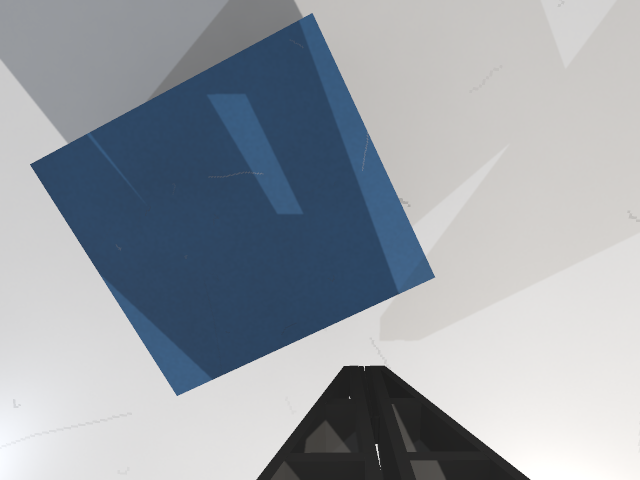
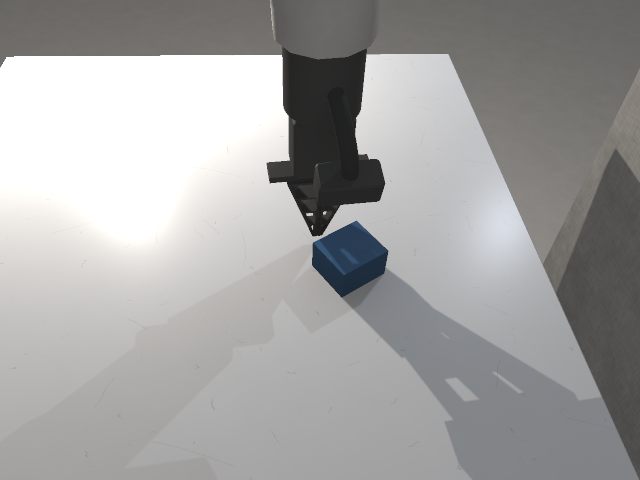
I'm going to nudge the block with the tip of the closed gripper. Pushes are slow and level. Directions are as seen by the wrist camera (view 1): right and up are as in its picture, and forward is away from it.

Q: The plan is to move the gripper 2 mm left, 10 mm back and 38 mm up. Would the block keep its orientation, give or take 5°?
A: No.
